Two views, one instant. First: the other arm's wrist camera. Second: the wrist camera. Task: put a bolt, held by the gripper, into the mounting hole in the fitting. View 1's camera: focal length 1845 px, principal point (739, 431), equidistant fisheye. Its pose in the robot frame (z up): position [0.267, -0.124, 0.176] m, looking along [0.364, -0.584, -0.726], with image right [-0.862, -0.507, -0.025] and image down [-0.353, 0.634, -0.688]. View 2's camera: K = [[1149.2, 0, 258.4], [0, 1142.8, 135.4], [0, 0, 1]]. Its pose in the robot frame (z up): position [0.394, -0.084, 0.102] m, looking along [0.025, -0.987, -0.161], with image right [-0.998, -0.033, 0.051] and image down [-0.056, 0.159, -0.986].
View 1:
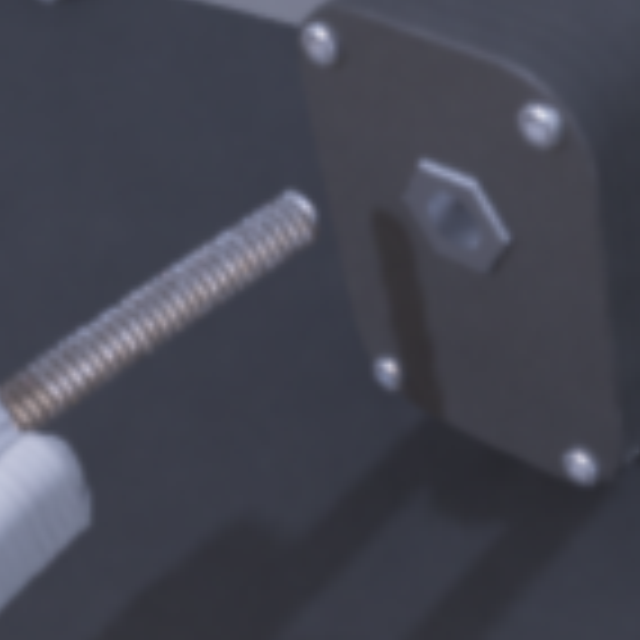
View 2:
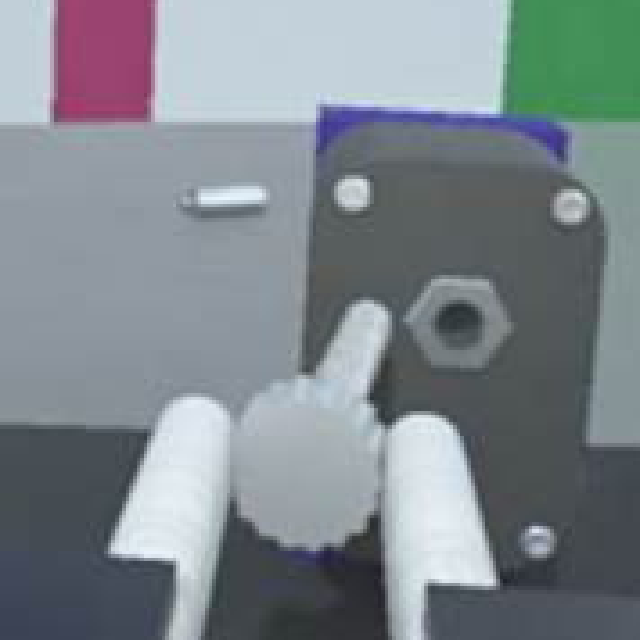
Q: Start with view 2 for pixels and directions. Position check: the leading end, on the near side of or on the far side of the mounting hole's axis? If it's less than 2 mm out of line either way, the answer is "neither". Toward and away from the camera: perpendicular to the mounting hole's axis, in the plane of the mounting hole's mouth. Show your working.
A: View 2: leading end at (368, 323), mounting hole at (459, 325)
View 1: leading end at (303, 214), mounting hole at (453, 220)
Let g be the gap along the axis, d the offset away from view 2's camera, and s the offset to the right in view 2
s ≈ -11.5 mm
In view 2 it looks -3.4 mm out along the axis: 0.33 g + 0.94 d + 0.1 s = -3.4
In view 1 it looks 11.3 mm out along the axis: 0.84 g + 0.3 d - 0.46 s = 11.3
Solving: g = 9.2 mm, d = -5.6 mm
Answer: Near side
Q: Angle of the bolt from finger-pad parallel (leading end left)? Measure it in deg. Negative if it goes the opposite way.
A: -9
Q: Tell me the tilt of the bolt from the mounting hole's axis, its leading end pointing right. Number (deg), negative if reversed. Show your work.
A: Leading end at (368, 323)
30 mm back along its center line: (329, 411)
If it were straight, that would be at (375, 418)
The difference has a component of 44.1 px left
At about 9.88 px/mm, that's 44.1 / 9.88 = 4.5 mm
Its rear end leans asin(4.5 / 30) = 9° that way, so its leading end points right
Answer: 9
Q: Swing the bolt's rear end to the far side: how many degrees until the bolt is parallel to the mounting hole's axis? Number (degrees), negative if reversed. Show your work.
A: Leading end at (368, 323)
30 mm back along its center line: (329, 411)
If it were straight, that would be at (375, 418)
The difference has a component of 13.3 px to the near side
At about 9.39 px/mm, that's 13.3 / 9.39 = 1.4 mm
Its rear end leans asin(1.4 / 30) = 3° that way, so its leading end points to the far side
Answer: 3
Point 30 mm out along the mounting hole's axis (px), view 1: (260, 397)
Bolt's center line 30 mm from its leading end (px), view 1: (72, 370)
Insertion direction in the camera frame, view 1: [0.54, -0.62, 0.57]
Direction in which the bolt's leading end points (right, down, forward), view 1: [0.66, -0.55, 0.51]
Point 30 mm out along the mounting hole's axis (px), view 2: (487, 413)
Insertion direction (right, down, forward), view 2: [0.07, -0.16, 0.99]
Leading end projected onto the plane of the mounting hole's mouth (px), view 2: (366, 301)
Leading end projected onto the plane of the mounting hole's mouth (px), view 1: (361, 165)
